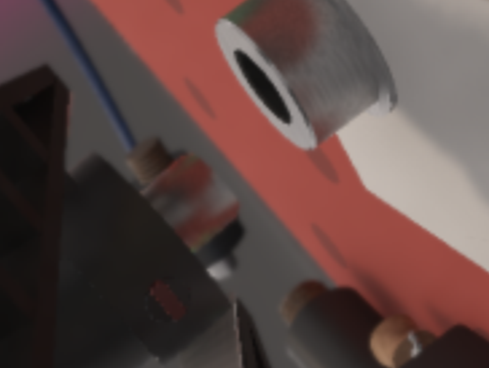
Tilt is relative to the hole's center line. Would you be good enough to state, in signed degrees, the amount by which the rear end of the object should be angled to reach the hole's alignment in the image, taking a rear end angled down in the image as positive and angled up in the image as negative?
-5°
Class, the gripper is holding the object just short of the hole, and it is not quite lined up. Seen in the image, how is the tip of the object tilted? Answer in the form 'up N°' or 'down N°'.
up 5°
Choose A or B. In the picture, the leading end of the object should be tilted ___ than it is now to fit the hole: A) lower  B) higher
A
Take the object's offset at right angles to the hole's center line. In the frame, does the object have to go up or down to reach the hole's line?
It has to go up in the frame.
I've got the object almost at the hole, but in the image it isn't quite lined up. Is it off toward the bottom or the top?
bottom
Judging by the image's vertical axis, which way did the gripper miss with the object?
Down
